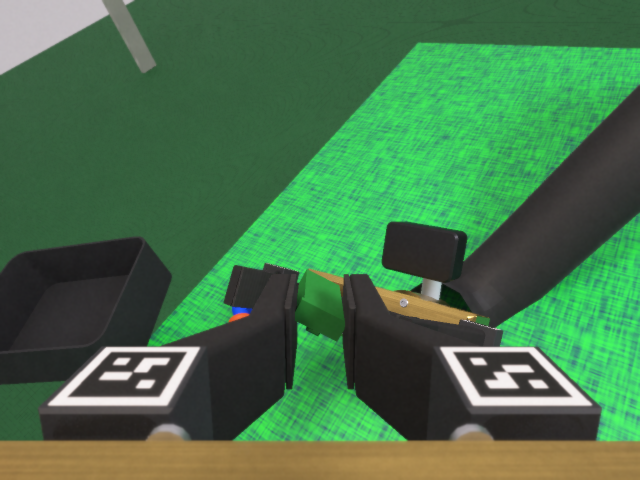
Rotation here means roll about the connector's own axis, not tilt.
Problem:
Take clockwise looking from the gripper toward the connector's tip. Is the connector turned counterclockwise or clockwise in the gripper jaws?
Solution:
Clockwise
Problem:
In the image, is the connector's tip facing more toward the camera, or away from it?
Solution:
Away
